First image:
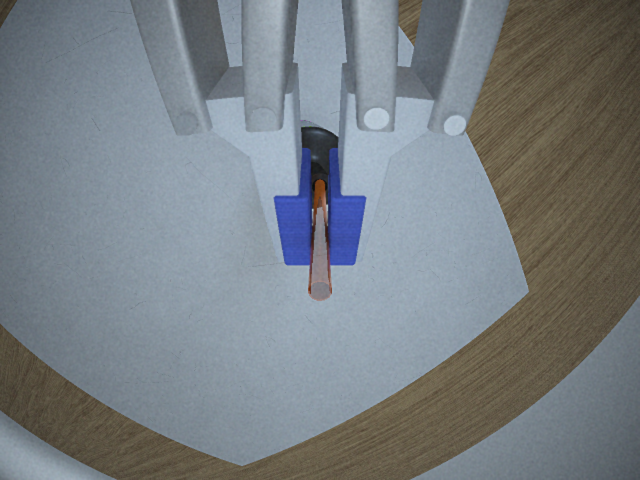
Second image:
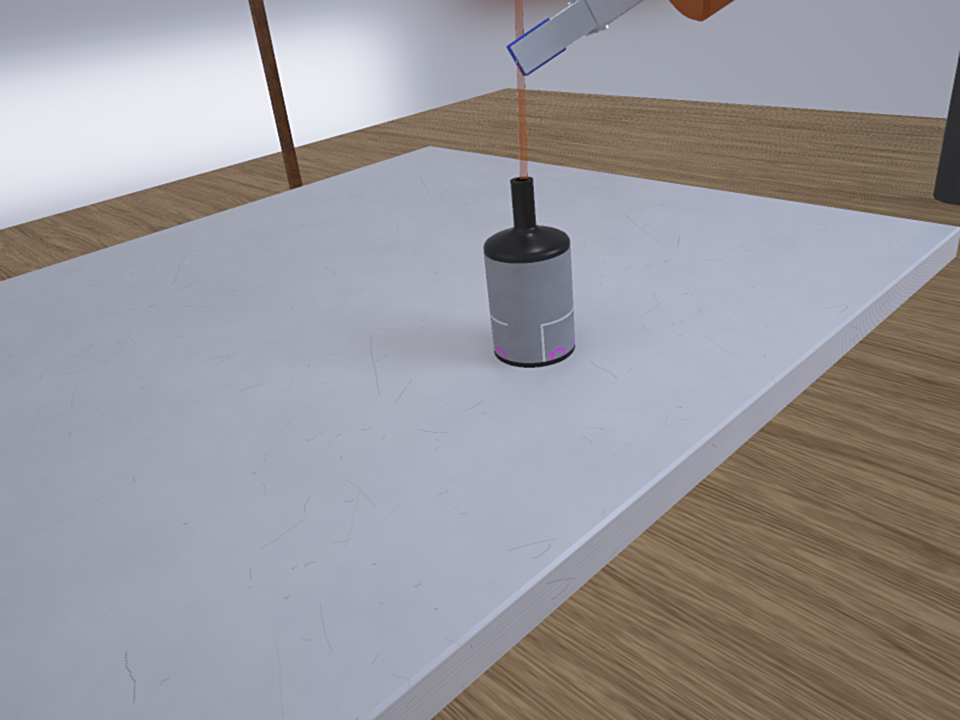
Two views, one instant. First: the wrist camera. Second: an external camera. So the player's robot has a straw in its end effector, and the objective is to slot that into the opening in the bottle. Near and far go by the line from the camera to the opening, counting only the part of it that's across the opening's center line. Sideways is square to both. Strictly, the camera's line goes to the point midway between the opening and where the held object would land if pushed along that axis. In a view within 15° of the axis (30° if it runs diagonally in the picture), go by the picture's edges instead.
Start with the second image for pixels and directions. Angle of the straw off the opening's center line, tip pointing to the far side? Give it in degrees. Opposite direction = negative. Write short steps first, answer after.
If it were straight, the straw would be seen about 74° from end-on
It's seen about 84° from end-on
Its tail end leans 84 - 74 = 10° to the far side, so its tip points to the near side
Final answer: -10
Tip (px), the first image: (320, 184)
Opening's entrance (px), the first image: (319, 186)
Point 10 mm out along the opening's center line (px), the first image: (322, 191)
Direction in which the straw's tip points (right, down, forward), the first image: [0.00, -0.39, 0.92]
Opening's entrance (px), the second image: (521, 179)
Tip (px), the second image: (523, 178)
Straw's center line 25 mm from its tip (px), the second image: (522, 138)
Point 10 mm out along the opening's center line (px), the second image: (520, 164)
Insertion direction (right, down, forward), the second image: [0.10, 0.87, 0.48]
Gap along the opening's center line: 0.6 mm
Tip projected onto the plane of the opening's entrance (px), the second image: (523, 179)
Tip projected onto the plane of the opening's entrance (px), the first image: (319, 184)
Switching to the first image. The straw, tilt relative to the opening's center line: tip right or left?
Right
